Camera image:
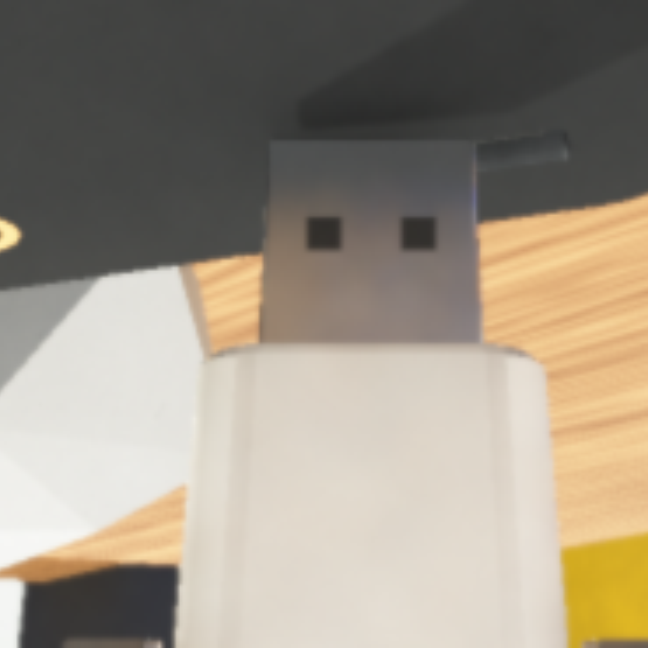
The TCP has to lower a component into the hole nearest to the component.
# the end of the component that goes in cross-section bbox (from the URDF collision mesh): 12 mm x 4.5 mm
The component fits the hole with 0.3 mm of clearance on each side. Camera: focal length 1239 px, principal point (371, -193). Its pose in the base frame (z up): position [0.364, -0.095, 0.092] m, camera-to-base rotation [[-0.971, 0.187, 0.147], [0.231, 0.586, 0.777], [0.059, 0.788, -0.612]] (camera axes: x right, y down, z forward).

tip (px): (371, 152)
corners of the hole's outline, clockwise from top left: (370, 157), (565, 128), (573, 158), (387, 185)
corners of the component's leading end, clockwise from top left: (268, 136), (473, 136), (469, 167), (273, 167)
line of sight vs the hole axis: 68°
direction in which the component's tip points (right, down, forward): [0.00, -0.78, 0.63]
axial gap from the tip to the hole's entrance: 1.8 mm
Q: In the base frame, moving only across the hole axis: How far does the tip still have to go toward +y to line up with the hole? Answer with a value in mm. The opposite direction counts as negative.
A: 7.5
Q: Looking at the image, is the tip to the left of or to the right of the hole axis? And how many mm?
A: left, 6.3 mm
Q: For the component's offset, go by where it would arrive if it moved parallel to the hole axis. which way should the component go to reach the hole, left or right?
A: right
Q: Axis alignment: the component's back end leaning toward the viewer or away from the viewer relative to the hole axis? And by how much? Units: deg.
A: toward, 1°
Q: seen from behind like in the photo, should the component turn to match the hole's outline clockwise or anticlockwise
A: anticlockwise
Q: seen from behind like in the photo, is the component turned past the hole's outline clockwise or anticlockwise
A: clockwise
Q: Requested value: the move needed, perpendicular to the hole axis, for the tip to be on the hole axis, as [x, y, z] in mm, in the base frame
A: [-5.1, 7.5, 0.0]
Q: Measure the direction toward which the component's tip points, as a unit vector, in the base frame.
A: [-0.05, 0.03, -1.00]
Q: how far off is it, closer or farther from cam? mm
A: closer, 6.6 mm
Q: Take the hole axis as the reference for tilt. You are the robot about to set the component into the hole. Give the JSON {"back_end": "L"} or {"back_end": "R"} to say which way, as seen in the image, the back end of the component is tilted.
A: {"back_end": "L"}
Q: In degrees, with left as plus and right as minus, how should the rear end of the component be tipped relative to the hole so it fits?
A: -3°
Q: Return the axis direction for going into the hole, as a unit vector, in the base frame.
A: [0.00, 0.00, -1.00]
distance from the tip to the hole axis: 9.1 mm
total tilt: 4°
